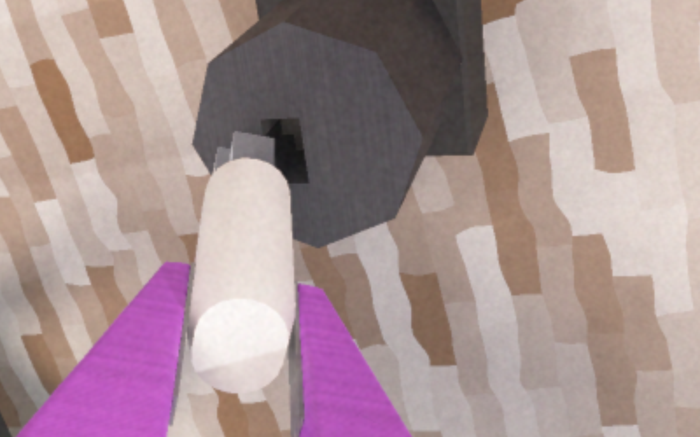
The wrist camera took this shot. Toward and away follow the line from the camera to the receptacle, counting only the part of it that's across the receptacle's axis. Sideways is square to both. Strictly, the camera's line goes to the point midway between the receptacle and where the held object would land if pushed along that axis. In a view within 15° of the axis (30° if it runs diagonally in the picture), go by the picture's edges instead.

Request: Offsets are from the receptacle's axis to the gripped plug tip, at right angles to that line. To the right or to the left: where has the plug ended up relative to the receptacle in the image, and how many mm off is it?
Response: To the left, 3.5 mm
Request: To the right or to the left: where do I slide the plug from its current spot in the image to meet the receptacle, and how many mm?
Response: To the right, 3.5 mm
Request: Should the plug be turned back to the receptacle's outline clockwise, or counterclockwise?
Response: counterclockwise
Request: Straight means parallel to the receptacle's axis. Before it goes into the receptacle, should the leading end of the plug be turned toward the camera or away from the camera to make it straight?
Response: toward
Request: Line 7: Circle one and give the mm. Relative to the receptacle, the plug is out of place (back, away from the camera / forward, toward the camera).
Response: Back, away from the camera, 3.0 mm
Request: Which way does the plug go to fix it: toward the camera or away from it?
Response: Toward the camera, 3.0 mm.
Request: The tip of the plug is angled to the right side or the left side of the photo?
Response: It is angled to the left side.
